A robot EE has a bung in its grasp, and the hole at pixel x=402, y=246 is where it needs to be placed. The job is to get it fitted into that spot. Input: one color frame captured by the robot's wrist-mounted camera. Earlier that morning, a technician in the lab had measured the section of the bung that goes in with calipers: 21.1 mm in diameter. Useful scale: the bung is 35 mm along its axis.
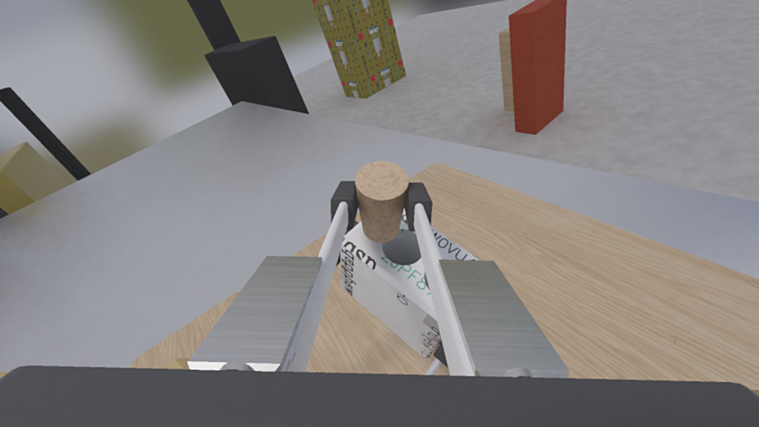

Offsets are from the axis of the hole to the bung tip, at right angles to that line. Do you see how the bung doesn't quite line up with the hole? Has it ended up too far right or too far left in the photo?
It's ended up too far left.
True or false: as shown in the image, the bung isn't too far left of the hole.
False
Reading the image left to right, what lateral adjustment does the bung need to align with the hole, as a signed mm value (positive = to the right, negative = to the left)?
+12.9 mm
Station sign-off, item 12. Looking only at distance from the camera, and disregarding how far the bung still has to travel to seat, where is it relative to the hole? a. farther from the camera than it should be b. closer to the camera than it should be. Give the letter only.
a
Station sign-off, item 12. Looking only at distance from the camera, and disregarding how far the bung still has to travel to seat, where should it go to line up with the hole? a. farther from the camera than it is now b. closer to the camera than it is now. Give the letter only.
b
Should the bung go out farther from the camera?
No
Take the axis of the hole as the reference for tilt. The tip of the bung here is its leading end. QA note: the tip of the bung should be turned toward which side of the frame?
Left
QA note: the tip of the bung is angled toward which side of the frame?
Right
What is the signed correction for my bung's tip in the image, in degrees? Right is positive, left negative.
-4.5°
